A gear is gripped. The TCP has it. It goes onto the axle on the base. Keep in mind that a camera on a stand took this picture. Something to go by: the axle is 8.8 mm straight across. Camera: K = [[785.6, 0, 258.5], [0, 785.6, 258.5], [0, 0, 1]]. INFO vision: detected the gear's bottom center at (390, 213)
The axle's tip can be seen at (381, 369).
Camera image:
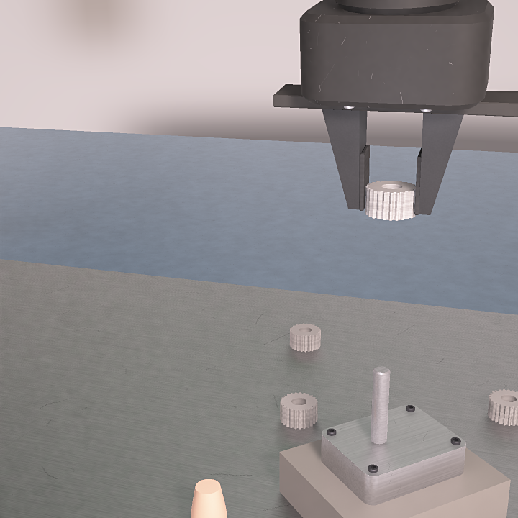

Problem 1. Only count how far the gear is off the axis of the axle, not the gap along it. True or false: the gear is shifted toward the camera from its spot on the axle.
False
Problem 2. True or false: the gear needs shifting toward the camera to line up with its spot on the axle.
True
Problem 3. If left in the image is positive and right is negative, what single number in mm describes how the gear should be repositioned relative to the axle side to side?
+0.8 mm
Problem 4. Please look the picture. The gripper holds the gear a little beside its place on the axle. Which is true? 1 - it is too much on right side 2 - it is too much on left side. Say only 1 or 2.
1
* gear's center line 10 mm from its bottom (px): (391, 193)
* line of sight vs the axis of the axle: 63 degrees
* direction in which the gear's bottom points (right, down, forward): [0.01, 0.94, 0.33]
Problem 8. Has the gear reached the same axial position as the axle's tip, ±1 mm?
no
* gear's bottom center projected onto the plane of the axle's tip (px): (383, 364)
